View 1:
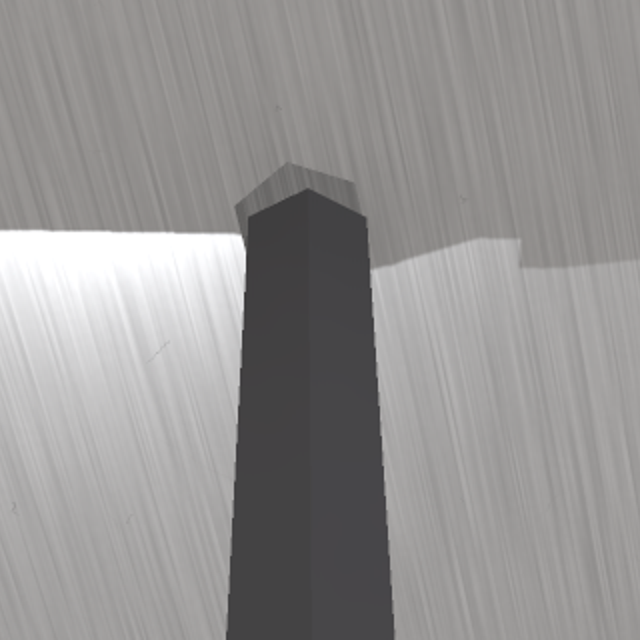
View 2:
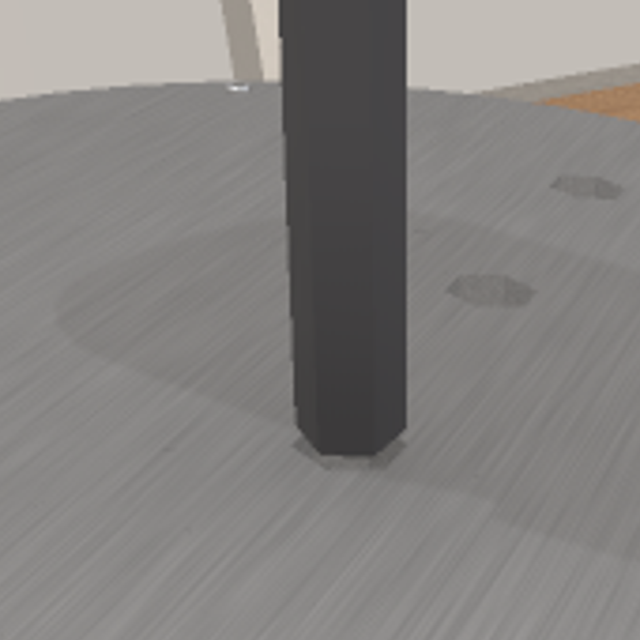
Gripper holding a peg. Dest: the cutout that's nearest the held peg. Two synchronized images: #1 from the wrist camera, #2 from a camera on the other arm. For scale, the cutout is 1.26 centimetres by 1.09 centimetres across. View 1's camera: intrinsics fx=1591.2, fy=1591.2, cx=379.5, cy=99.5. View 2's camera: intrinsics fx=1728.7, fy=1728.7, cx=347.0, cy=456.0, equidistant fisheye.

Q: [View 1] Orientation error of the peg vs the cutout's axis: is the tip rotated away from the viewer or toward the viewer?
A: Toward
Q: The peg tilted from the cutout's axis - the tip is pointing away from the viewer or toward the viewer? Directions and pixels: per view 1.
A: Toward
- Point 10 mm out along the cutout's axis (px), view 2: (354, 359)
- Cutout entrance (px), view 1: (302, 226)
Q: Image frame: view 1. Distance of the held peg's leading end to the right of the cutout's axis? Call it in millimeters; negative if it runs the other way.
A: 1
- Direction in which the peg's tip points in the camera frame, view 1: [-0.04, -0.48, 0.88]
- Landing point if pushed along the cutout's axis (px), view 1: (307, 232)
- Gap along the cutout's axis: 2 mm
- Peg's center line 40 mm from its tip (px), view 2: (343, 80)
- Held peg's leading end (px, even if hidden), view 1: (307, 240)
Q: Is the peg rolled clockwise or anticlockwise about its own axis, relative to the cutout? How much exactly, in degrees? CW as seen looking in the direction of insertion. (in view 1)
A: Clockwise, 13 degrees
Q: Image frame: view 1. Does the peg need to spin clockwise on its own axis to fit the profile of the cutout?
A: No
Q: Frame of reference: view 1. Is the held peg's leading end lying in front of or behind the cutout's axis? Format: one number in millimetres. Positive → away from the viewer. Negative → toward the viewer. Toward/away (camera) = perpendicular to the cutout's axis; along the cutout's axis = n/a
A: 1
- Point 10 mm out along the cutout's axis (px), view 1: (299, 275)
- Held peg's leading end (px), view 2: (351, 432)
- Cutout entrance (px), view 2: (349, 445)
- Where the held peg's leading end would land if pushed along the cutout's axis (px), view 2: (350, 448)
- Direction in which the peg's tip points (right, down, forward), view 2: [0.02, 0.81, 0.58]
